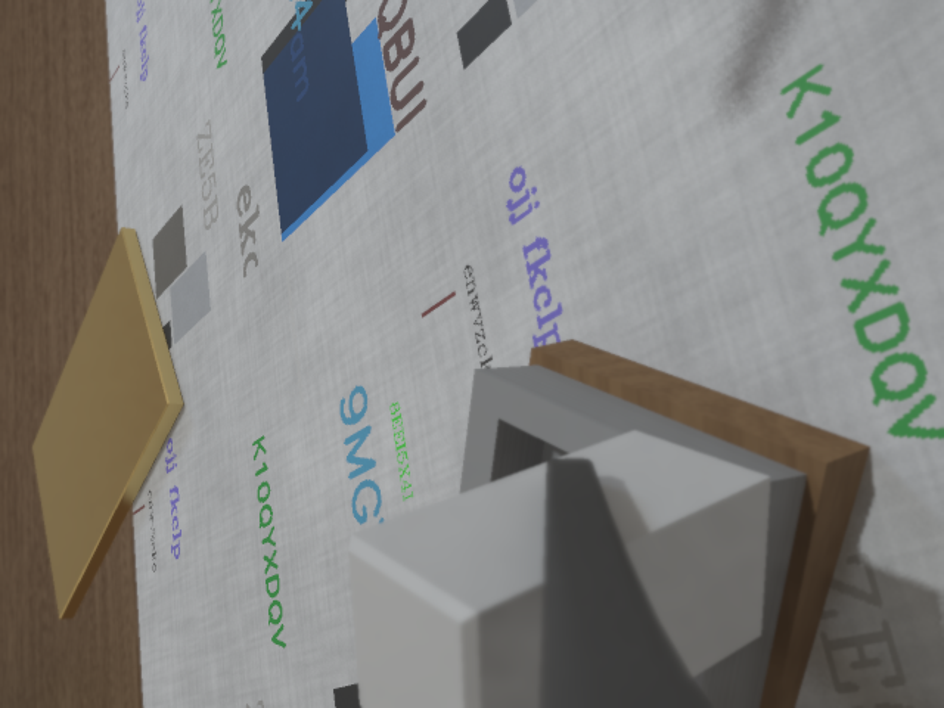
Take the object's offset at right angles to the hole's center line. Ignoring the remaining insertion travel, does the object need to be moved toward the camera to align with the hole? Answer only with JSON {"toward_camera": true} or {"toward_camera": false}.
{"toward_camera": false}
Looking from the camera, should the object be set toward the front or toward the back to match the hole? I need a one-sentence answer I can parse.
It should be set toward the back.
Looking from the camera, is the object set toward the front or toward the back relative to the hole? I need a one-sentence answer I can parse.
It is set toward the front.
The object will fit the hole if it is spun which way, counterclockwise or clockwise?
clockwise
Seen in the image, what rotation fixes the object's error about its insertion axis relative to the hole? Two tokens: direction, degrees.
clockwise 2
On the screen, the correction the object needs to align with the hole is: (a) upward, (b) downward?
(a) upward
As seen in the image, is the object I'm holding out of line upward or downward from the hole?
downward
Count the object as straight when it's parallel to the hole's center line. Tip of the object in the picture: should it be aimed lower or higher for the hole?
lower
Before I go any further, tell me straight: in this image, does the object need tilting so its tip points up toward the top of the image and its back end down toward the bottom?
No
